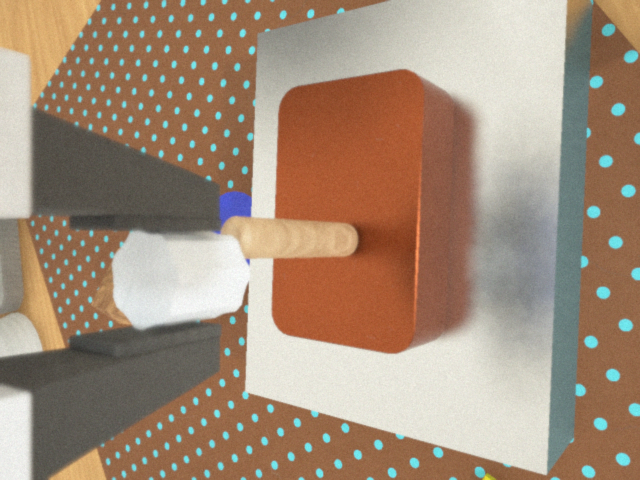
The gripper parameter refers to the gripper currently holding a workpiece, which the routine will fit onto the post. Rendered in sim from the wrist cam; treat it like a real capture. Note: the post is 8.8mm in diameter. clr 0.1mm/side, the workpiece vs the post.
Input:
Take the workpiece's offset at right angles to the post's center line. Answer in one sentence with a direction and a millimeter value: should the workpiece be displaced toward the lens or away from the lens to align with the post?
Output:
It should be displaced 1.1 mm toward the lens.

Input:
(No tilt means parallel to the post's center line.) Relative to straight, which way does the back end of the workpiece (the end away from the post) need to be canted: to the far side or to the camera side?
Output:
Far side

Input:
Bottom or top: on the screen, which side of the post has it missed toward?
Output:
bottom

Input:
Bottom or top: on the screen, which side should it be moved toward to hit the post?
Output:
top

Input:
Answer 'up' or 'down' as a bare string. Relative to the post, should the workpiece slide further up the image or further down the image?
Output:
up
